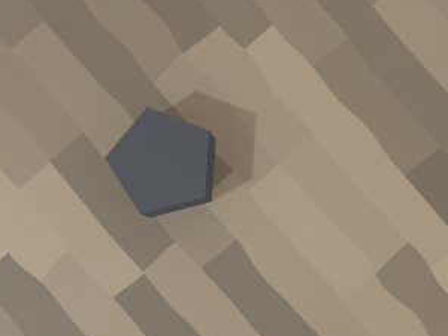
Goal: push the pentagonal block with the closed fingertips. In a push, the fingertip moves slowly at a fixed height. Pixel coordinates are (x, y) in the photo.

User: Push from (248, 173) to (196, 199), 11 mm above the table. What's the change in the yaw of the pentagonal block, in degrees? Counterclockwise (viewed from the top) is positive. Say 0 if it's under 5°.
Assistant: -30
